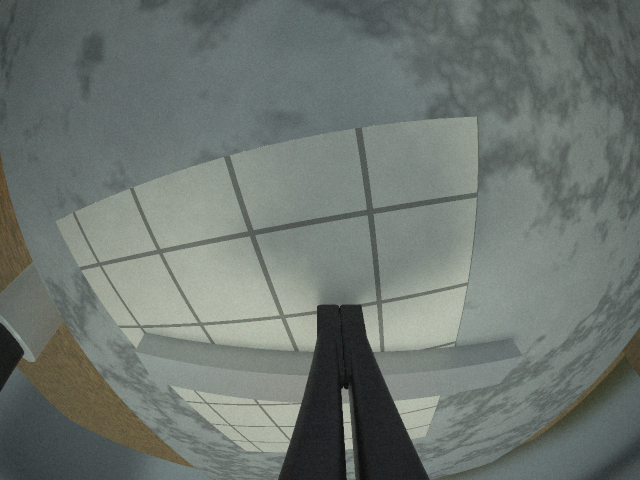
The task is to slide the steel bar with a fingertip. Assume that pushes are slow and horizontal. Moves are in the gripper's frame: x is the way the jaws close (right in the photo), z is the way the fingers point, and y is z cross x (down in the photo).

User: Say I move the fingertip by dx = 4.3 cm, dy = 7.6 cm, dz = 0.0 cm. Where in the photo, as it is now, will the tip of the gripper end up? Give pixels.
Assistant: [396, 388]

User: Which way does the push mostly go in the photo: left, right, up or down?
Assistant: down

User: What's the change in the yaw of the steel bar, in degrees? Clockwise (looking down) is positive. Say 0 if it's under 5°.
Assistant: 16

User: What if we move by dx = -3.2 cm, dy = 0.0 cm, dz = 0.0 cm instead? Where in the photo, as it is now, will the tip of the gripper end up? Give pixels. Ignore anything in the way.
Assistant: [270, 312]

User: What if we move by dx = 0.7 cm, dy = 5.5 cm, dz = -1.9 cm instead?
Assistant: [346, 403]
